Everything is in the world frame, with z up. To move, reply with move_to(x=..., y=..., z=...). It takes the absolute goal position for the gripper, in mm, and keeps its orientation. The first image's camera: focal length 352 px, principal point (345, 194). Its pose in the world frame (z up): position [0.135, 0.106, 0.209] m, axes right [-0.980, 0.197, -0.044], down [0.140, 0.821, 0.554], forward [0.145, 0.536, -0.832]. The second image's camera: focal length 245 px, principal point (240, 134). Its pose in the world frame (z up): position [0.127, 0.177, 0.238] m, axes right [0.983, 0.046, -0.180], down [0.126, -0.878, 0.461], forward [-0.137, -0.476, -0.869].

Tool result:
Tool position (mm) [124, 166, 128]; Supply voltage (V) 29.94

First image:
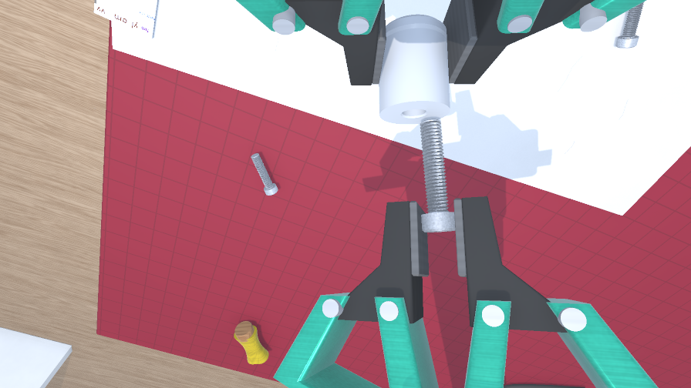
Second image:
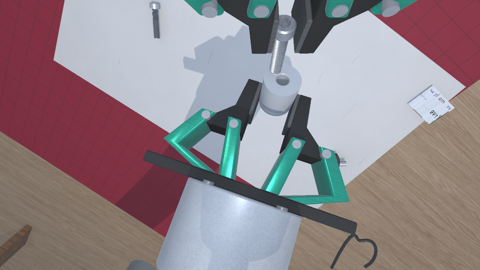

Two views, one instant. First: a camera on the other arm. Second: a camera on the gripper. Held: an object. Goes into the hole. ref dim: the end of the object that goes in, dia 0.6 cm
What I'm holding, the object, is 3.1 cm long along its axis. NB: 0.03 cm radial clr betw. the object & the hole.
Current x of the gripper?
124
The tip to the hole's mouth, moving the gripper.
move_to(x=128, y=162, z=130)
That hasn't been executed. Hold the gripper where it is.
move_to(x=124, y=166, z=128)
